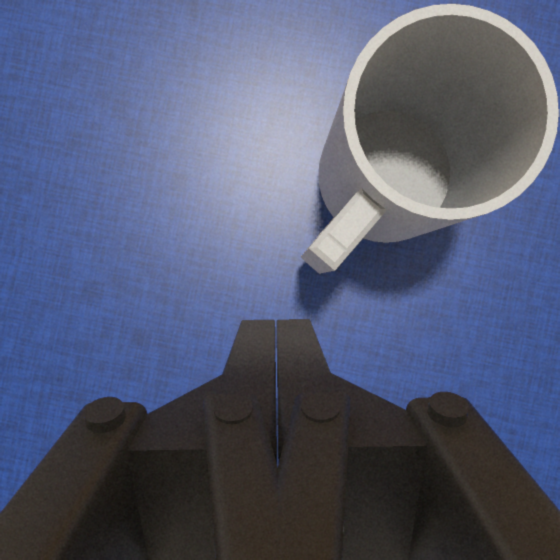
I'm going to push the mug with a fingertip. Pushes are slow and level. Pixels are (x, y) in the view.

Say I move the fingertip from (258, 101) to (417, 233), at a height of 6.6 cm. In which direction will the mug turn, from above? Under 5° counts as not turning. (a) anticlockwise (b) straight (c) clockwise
a
